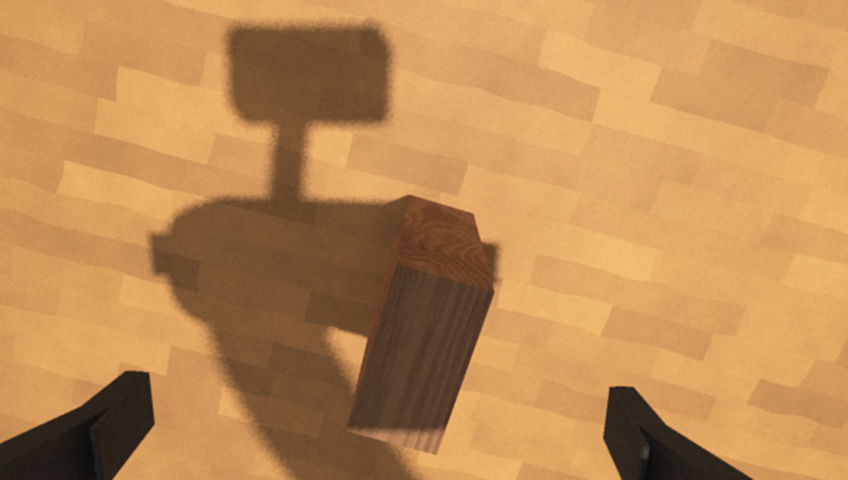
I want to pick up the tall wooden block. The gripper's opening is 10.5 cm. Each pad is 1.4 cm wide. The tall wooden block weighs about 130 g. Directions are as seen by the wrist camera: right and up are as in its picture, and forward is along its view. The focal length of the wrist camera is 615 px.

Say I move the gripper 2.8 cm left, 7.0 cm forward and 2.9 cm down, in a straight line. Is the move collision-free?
Yes

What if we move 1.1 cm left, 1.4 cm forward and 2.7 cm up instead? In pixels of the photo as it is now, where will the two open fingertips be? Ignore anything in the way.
[131, 278] and [544, 291]

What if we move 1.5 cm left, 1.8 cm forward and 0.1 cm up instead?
[126, 374] and [527, 387]

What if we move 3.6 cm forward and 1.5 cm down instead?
[207, 418] and [568, 429]

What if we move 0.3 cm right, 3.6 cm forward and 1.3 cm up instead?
[218, 320] and [579, 331]
